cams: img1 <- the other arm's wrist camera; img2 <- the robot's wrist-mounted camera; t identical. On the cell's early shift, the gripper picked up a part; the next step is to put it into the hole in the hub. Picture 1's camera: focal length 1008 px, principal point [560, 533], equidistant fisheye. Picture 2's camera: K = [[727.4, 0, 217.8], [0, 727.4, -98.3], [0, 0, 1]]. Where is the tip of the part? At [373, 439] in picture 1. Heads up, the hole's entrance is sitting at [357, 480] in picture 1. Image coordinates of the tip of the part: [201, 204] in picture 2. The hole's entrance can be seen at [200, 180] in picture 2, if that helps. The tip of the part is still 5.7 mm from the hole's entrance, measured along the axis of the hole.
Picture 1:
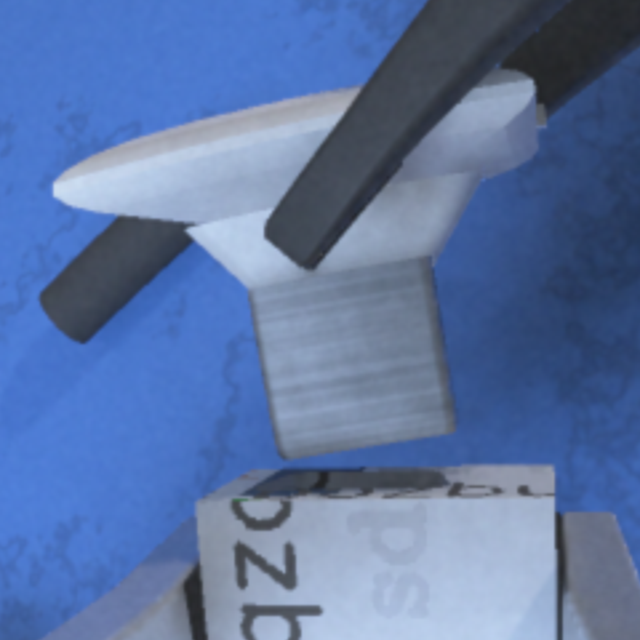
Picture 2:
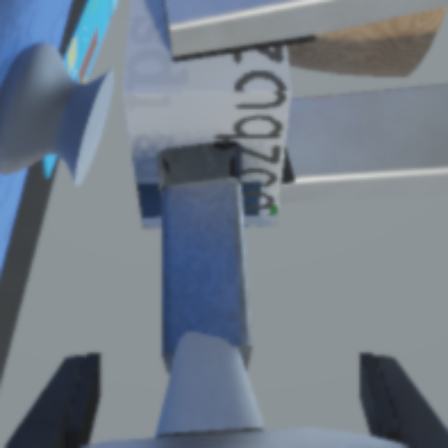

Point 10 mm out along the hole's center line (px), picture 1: [354, 409]
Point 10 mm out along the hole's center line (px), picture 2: [200, 235]
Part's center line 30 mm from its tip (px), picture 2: [209, 414]
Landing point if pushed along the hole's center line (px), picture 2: [201, 173]
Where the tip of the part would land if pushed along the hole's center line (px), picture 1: [375, 480]
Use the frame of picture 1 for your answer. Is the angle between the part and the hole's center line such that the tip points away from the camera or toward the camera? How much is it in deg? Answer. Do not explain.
0°
